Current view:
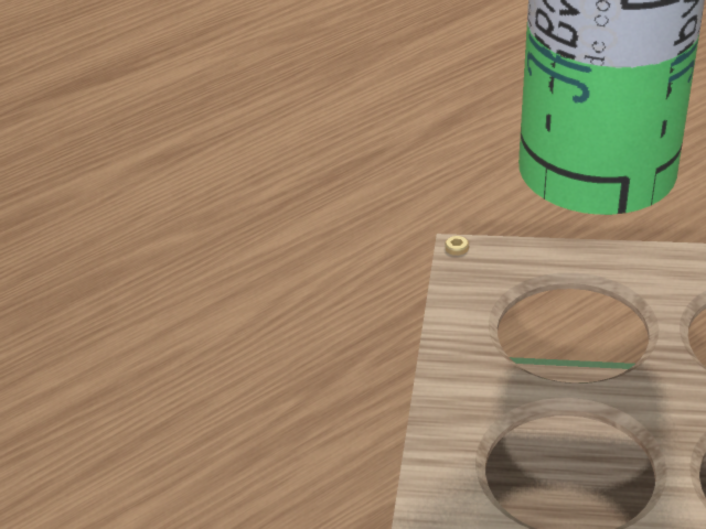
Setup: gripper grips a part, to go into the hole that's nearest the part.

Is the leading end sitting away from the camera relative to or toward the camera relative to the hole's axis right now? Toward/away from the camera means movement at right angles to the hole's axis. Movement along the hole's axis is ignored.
Away
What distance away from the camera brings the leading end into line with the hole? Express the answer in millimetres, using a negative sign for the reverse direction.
-5.6
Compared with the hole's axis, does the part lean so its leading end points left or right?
Left
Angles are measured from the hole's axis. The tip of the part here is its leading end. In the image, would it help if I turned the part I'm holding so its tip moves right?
Yes
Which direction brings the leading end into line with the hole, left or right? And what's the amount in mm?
Left, 3.3 mm
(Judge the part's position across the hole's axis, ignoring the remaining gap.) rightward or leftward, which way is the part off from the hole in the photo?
rightward
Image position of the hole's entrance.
(572, 325)
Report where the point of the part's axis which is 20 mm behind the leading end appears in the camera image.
(605, 87)
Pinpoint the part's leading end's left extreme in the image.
(518, 162)
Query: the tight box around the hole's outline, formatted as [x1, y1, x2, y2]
[497, 278, 649, 376]
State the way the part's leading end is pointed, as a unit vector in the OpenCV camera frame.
[0.03, 0.76, 0.64]
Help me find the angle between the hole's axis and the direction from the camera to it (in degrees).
49°
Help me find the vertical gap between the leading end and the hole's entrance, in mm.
39.4 mm
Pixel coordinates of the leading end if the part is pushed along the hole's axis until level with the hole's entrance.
(588, 310)
